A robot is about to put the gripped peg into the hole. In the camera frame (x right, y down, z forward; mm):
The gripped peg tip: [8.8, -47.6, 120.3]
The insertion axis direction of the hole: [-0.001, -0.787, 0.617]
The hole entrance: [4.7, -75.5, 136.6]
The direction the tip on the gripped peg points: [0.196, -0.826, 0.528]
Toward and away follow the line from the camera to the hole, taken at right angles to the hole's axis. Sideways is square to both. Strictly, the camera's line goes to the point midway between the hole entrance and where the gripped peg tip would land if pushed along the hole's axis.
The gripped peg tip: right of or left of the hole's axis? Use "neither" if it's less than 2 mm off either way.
right
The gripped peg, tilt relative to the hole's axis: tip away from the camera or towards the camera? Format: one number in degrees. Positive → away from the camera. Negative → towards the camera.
-4
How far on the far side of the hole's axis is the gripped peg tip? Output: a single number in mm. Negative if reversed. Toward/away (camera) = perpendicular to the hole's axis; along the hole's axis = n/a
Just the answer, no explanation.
4.9
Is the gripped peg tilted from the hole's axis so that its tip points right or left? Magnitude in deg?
12 degrees right
